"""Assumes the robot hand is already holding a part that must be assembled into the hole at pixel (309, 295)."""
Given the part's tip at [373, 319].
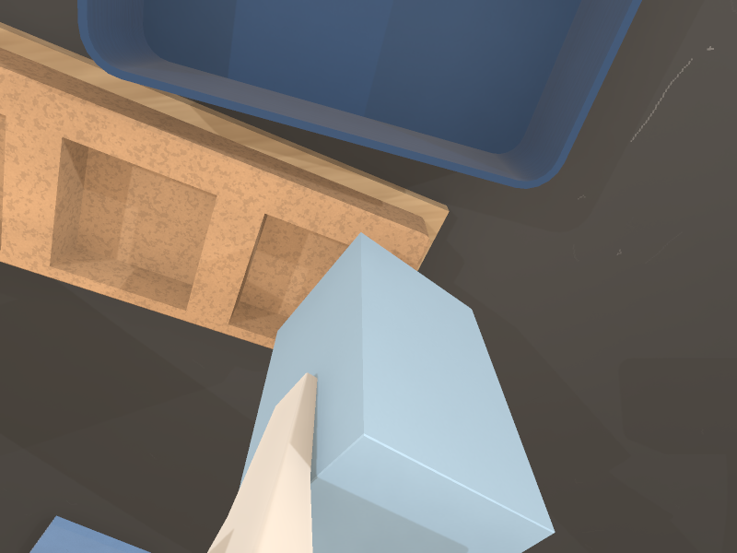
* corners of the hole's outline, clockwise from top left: [264, 213], [397, 263], [347, 363], [228, 324]
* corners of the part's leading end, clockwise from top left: [360, 231], [471, 308], [384, 390], [277, 330]
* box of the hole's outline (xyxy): [228, 213, 397, 363]
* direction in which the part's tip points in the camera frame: [-0.02, -0.51, 0.86]
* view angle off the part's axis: 36°
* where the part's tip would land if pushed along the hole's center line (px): [373, 298]
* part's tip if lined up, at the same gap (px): [305, 316]
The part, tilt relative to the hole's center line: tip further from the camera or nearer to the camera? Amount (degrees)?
nearer, 2°
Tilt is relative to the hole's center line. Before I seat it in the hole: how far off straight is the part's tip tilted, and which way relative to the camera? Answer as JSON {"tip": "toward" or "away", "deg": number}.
{"tip": "toward", "deg": 2}
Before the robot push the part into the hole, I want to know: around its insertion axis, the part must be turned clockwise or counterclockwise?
Counterclockwise
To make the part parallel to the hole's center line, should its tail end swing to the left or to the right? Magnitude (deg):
left, 1°
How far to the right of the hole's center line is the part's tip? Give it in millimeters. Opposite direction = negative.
25.4
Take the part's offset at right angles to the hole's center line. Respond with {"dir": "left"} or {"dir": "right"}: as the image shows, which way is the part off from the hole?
{"dir": "right"}
